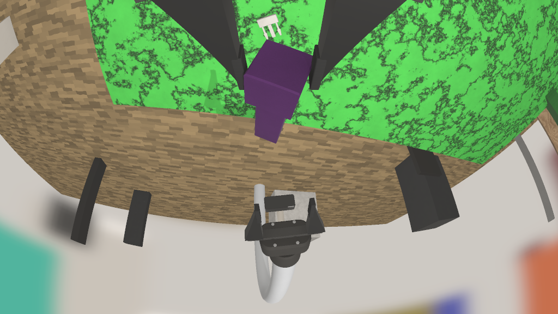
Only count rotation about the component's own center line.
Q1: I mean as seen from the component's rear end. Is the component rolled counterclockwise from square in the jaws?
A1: No
